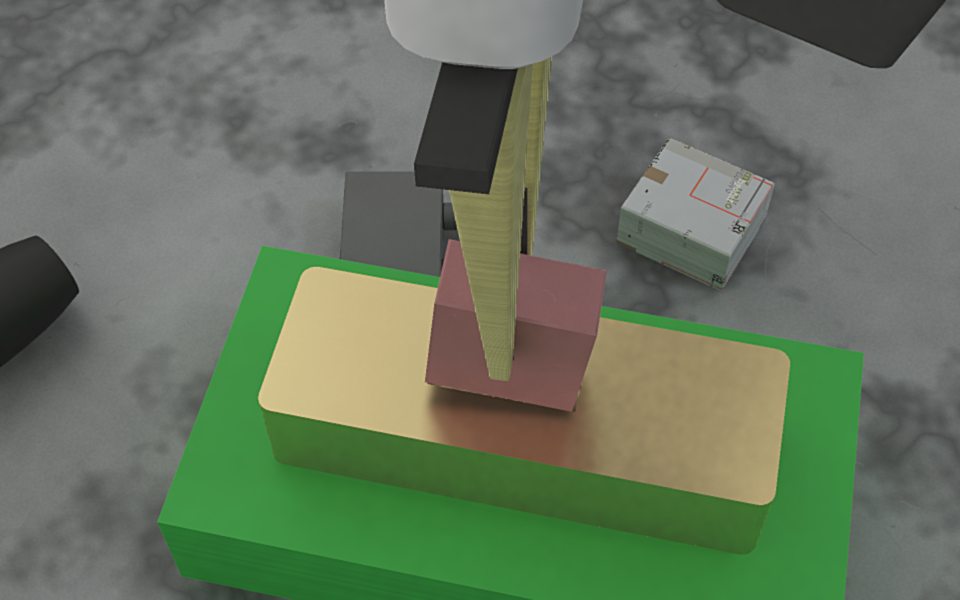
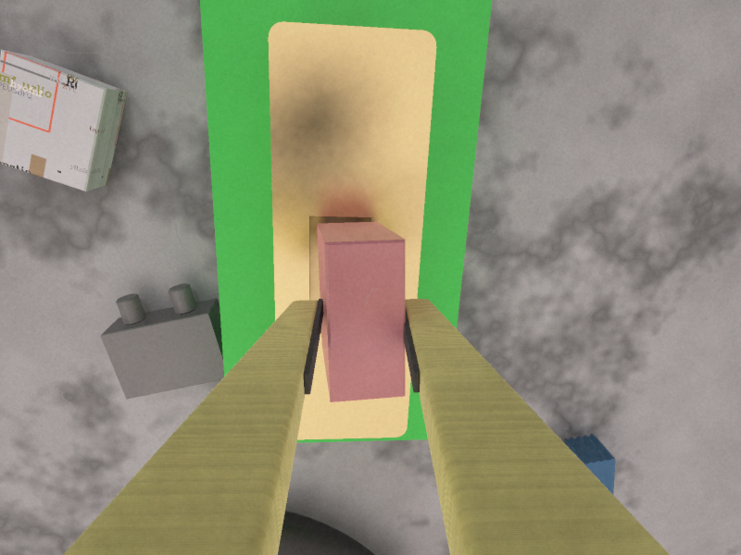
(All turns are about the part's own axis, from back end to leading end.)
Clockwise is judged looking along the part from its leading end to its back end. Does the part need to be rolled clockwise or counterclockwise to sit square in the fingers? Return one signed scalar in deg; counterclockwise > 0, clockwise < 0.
0
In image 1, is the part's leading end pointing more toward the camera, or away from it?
Away
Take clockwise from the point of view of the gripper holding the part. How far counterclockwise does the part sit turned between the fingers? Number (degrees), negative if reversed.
0
